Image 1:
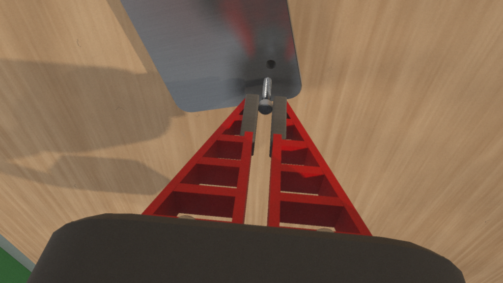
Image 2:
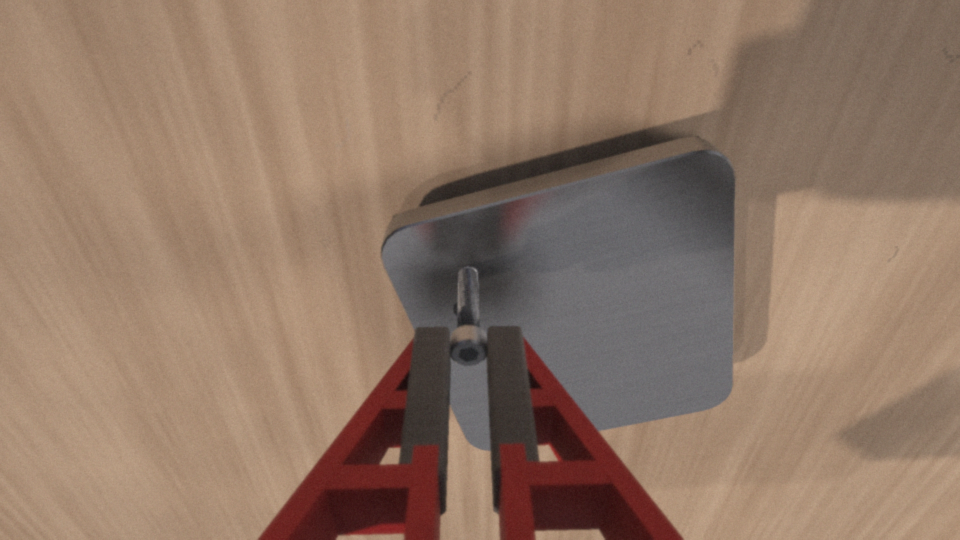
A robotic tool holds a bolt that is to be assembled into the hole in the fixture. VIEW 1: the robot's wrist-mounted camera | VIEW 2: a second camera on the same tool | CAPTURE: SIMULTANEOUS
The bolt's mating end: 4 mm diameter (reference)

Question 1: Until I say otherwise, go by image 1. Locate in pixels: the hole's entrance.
(270, 64)

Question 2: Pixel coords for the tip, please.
(267, 80)

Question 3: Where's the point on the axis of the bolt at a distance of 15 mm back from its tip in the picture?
(266, 100)

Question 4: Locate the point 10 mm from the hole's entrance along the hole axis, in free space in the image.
(269, 77)

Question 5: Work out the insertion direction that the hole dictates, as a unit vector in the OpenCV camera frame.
[0.08, -0.73, 0.68]

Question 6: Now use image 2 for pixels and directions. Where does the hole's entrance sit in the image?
(464, 309)

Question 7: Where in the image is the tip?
(468, 274)

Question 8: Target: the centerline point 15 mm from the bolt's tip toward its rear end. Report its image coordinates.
(468, 325)

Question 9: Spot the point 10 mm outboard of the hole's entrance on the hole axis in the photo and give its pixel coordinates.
(464, 342)

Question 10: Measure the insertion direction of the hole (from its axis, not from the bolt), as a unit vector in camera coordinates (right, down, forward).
[-0.03, -0.58, 0.82]

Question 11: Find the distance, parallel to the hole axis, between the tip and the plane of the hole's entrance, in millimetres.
0 mm

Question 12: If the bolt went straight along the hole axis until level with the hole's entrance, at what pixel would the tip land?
(468, 273)

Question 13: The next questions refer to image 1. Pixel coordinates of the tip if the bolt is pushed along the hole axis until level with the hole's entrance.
(267, 80)

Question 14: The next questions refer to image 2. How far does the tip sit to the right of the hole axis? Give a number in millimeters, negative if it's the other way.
1

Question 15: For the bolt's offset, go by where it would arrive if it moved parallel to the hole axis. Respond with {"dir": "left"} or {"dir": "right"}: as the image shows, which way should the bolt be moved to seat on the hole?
{"dir": "left"}

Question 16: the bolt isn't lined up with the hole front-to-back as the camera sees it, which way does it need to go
back, away from the camera

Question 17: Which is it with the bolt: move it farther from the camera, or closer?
Move it farther from the camera, 9 mm.

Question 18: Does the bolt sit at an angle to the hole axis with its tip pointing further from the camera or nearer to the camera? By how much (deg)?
1° nearer

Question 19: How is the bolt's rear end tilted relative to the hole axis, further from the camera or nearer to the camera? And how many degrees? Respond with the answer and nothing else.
1° further

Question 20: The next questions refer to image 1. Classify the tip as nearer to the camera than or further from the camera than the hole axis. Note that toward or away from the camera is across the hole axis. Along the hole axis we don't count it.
Further

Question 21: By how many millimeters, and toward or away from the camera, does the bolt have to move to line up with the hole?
9 mm toward the camera.
